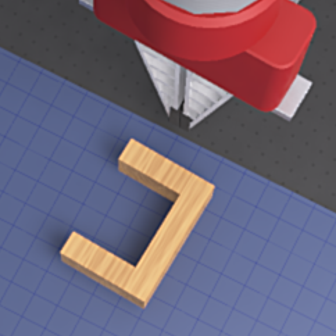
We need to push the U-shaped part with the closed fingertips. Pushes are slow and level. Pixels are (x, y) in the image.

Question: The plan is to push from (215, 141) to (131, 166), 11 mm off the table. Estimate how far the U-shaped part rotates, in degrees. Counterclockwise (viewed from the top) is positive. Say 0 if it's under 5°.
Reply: 17
